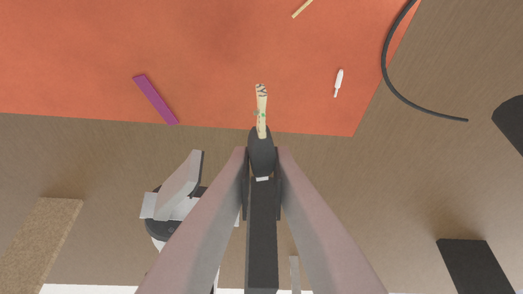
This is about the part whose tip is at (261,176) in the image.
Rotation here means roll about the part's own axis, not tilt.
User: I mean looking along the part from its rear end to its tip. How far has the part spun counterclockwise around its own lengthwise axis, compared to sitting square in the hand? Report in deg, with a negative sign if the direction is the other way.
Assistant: 10
